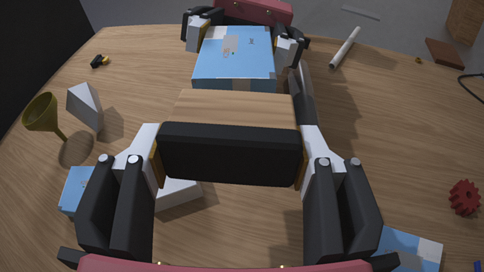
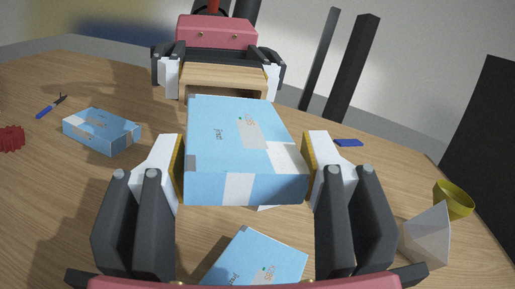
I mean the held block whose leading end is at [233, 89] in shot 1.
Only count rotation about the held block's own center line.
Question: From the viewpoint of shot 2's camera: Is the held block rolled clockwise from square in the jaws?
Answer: yes

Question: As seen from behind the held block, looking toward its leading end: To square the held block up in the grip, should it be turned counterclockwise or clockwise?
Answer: counterclockwise

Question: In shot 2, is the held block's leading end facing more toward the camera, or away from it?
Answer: away
